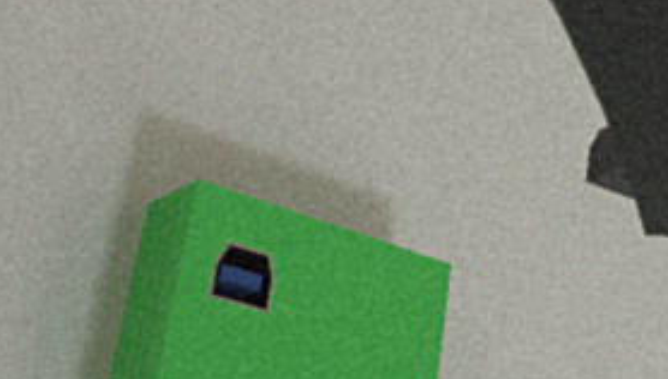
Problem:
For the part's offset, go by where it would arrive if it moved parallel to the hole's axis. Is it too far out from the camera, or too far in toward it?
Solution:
Too far out from the camera, 10.7 mm.
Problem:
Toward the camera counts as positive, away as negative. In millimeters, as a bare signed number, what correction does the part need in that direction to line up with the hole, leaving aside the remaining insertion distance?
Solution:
10.7
